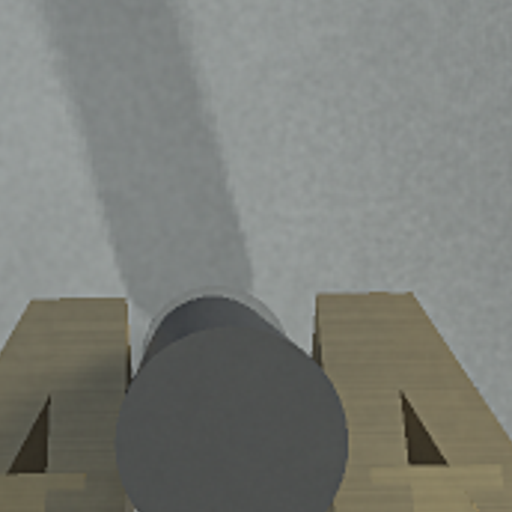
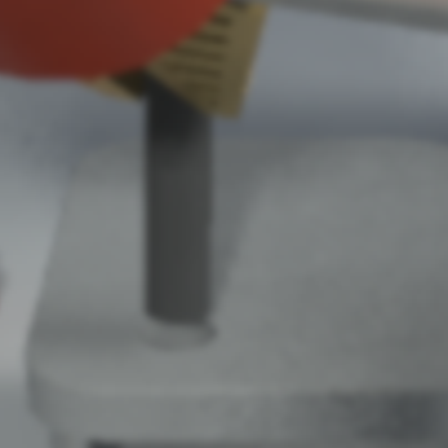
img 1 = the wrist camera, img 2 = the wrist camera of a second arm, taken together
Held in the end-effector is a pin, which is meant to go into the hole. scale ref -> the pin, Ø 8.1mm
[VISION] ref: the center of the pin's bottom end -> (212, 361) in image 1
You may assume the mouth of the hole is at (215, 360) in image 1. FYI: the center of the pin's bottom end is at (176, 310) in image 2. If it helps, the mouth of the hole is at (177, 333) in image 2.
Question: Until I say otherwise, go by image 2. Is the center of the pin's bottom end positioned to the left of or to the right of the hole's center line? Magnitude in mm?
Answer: 0.0 mm
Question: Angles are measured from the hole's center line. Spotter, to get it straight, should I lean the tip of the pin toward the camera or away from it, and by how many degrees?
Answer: Away from the camera, 2°
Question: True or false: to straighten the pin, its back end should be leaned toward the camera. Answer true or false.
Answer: true
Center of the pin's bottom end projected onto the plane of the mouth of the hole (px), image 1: (213, 356)
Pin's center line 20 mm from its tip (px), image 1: (218, 384)
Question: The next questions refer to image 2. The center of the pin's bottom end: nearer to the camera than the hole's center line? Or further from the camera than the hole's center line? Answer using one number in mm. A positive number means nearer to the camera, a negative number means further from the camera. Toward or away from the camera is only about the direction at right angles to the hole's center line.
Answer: -0.3
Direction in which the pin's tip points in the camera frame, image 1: [-0.01, -0.05, 1.00]
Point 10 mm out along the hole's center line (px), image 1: (212, 380)
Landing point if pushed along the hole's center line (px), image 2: (177, 331)
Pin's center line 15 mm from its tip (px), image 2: (177, 195)
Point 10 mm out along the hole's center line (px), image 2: (173, 258)
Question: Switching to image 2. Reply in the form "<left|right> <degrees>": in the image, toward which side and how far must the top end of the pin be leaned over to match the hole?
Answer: left 3
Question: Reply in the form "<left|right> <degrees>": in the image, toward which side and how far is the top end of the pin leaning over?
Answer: right 3
